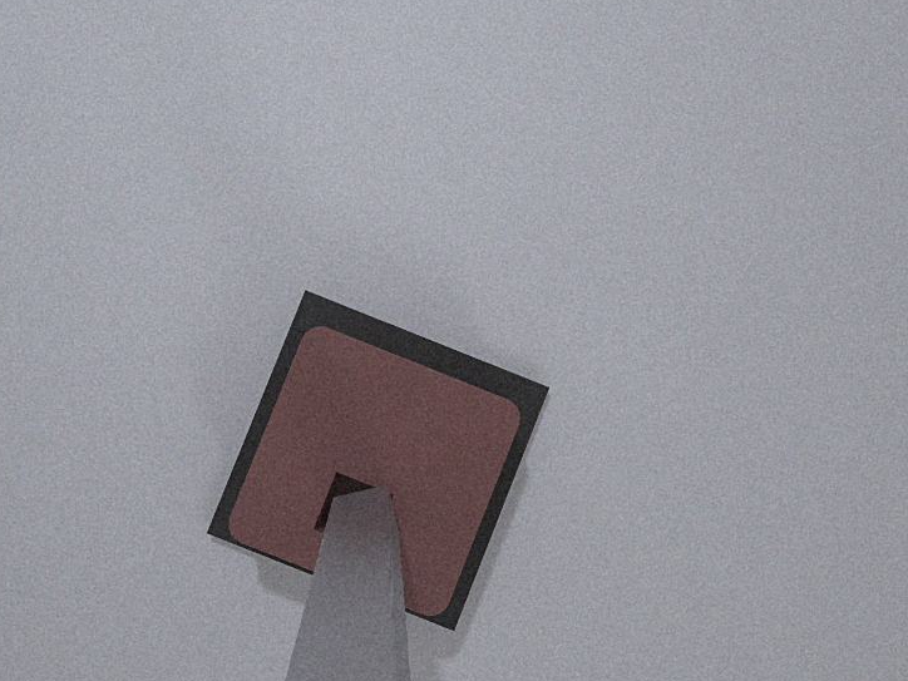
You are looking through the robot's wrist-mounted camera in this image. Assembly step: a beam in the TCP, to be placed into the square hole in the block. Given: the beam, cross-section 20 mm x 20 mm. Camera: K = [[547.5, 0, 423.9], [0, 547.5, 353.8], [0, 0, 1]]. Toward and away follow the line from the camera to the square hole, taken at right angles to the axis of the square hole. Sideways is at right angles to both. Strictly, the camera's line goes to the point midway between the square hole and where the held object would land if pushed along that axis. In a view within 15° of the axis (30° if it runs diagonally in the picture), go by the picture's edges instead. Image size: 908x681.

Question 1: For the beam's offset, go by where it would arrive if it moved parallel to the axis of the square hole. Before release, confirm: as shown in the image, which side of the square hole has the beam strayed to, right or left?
Right
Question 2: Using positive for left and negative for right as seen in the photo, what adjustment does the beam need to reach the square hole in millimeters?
+5.1 mm
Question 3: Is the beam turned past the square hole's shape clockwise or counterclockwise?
counterclockwise
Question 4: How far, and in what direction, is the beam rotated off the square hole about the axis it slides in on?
34 degrees counterclockwise
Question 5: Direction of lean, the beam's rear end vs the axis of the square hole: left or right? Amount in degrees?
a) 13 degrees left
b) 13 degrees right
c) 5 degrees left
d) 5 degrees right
d
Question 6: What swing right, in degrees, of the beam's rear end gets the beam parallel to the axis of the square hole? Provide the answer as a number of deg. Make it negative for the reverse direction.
-5
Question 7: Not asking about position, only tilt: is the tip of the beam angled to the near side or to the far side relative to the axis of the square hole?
Near side
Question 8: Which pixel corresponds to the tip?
(366, 518)
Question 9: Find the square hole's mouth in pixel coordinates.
(353, 511)
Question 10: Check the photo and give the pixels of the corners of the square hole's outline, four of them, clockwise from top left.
(336, 471), (393, 494), (370, 551), (313, 529)
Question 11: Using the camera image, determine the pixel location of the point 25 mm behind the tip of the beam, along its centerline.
(363, 548)
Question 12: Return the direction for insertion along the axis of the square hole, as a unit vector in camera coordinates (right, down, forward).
[-0.02, 0.02, 1.00]
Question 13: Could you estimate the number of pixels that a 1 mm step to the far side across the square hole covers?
2.8
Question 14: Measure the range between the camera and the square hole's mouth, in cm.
20.4 cm
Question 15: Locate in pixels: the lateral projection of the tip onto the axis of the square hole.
(352, 514)
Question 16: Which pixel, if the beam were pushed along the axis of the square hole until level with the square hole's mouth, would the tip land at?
(366, 515)
